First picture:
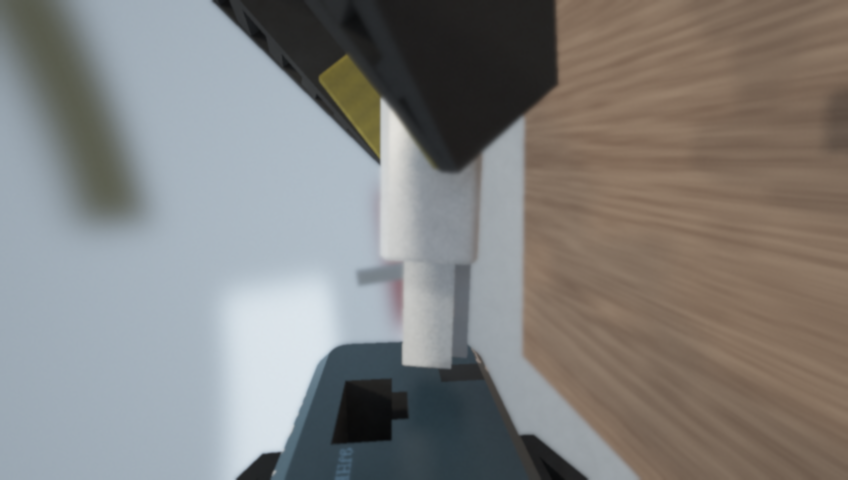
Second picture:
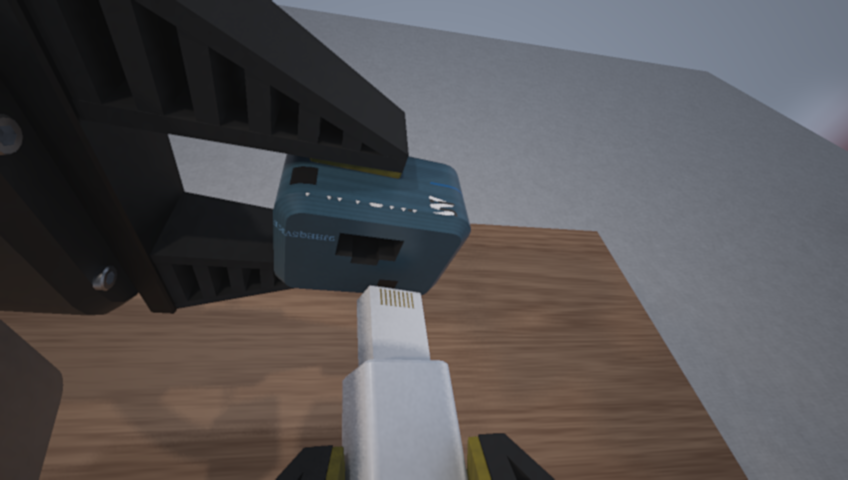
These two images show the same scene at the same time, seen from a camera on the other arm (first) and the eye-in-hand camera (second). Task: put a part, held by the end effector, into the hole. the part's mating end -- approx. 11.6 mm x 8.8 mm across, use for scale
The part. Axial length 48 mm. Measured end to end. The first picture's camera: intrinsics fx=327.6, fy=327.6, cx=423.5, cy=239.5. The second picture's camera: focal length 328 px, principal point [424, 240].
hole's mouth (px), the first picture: [365, 406]
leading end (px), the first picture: [430, 347]
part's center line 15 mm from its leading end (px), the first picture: [433, 251]
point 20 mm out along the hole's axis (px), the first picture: [360, 263]
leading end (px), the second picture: [388, 295]
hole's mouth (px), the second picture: [369, 248]
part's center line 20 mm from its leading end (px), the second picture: [397, 399]
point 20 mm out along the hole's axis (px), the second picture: [369, 351]
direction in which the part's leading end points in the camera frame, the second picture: [-0.14, -0.81, 0.57]
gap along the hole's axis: 5 mm
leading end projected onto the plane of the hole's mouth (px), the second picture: [388, 276]
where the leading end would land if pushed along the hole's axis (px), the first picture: [430, 376]

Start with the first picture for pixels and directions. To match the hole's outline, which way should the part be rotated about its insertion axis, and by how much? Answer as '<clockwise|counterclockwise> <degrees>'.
counterclockwise 12

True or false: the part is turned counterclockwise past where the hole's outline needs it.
False

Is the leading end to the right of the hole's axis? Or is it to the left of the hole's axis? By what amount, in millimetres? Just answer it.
9 mm right

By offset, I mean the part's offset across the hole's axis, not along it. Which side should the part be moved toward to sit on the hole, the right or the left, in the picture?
left

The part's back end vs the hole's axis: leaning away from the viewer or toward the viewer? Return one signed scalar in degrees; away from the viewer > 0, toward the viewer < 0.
3

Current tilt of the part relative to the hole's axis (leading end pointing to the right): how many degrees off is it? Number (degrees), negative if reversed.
-1

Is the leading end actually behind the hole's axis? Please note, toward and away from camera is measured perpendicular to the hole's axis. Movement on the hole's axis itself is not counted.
yes

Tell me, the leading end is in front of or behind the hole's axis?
behind

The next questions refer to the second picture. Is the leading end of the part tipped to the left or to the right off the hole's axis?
left

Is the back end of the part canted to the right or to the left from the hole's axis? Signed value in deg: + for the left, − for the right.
-2
